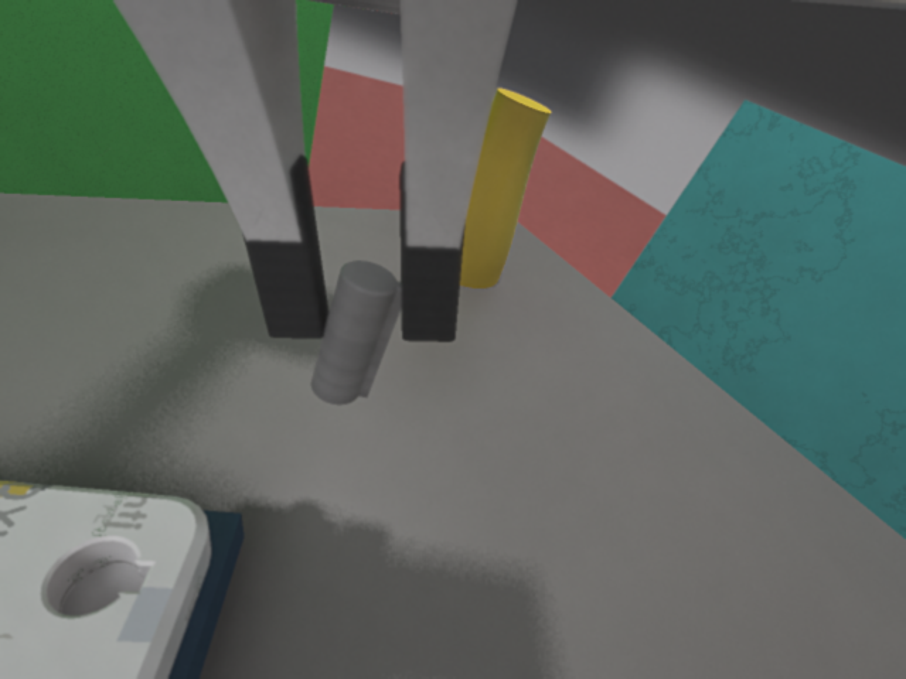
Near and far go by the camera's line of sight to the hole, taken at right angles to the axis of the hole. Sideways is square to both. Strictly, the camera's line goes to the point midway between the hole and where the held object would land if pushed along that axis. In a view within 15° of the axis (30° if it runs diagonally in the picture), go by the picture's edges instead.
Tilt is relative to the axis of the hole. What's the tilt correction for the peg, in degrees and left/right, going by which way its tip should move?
6° right
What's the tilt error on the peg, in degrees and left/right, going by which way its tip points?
6° left
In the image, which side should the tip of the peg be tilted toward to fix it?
Right
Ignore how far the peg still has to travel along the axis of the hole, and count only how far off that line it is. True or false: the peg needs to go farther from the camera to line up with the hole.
False
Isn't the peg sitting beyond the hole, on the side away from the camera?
Yes
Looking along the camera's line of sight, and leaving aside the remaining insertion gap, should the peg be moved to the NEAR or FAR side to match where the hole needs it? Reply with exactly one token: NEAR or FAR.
NEAR
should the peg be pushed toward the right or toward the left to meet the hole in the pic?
toward the left
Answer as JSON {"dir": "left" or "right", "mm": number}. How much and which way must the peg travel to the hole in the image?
{"dir": "left", "mm": 39.2}
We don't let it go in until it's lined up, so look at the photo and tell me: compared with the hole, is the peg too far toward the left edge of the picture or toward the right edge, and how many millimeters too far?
Toward the right edge, 39.2 mm
